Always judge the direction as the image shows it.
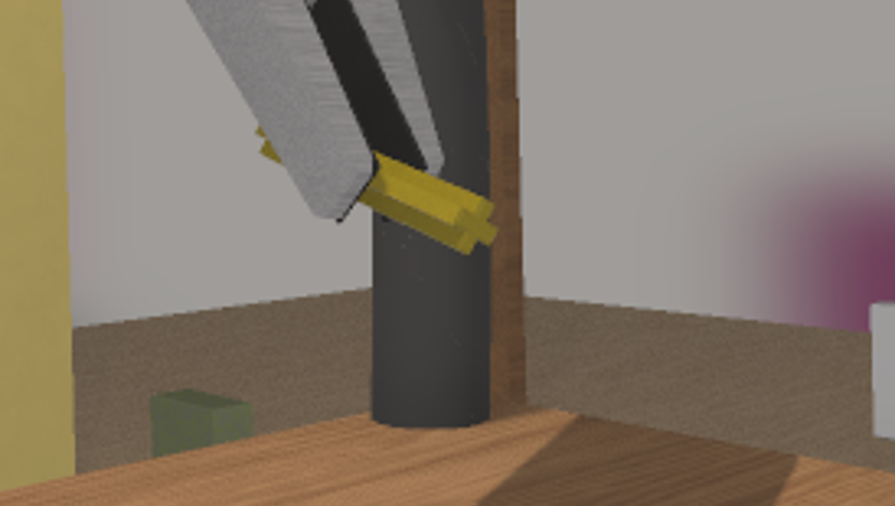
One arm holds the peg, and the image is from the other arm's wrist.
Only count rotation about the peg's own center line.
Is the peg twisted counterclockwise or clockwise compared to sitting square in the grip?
clockwise
